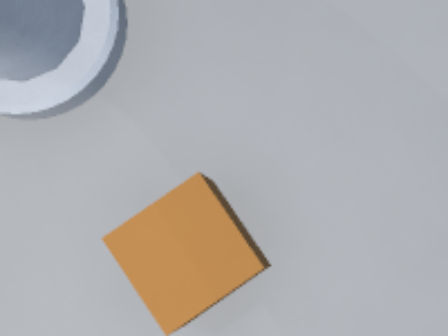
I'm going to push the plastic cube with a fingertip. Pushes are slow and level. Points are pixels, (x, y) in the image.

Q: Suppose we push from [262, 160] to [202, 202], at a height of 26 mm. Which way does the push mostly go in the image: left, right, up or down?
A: left

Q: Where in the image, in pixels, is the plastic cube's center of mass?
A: [191, 252]

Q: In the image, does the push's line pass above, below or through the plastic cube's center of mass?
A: Above it

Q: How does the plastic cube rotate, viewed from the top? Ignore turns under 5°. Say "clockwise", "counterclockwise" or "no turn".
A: counterclockwise
